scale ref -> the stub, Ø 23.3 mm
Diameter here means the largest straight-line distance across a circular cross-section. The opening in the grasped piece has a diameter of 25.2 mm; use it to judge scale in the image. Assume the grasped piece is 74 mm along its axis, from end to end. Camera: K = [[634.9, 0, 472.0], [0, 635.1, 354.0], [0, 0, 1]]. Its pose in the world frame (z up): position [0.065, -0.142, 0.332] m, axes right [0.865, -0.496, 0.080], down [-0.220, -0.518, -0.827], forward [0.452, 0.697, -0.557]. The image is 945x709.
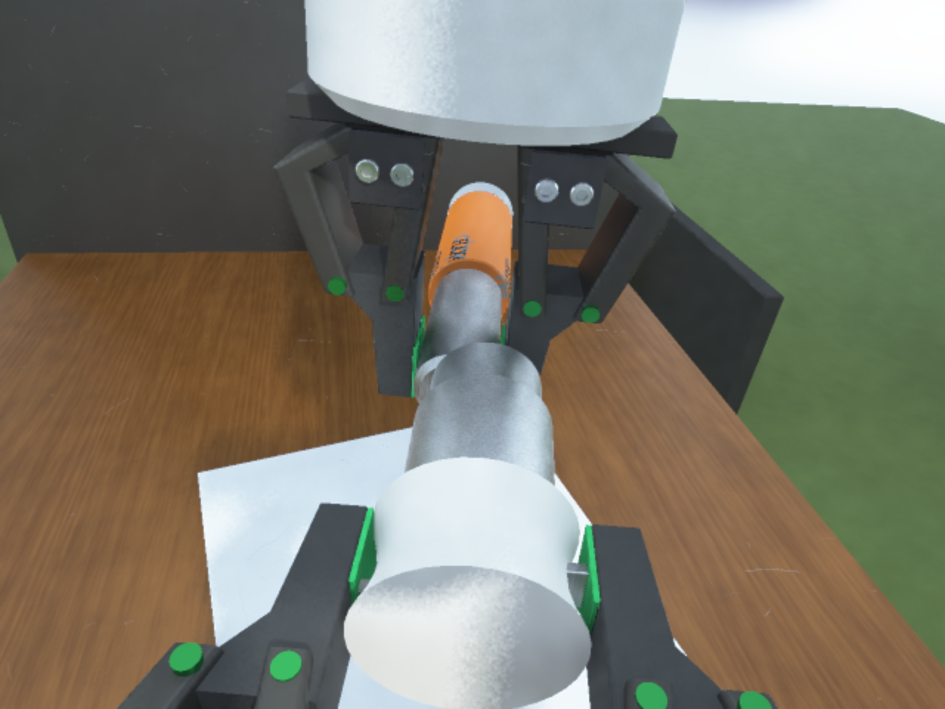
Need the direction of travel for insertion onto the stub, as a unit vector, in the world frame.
[0.55, 0.83, 0.00]
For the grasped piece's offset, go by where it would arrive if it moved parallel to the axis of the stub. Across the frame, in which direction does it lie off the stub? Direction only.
right
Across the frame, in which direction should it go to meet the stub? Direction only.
left
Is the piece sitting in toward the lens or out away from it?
in
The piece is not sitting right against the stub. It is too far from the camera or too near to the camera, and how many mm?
Too near to the camera, by 3.7 mm.
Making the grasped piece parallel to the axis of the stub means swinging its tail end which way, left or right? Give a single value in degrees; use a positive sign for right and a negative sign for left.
0
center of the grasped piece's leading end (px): [486, 388]
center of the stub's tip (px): [454, 393]
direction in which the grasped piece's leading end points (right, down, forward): [0.06, -0.55, 0.83]
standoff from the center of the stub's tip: 0.7 mm
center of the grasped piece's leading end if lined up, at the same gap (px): [454, 395]
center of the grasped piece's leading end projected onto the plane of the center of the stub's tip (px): [486, 386]
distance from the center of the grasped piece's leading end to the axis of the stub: 9.2 mm
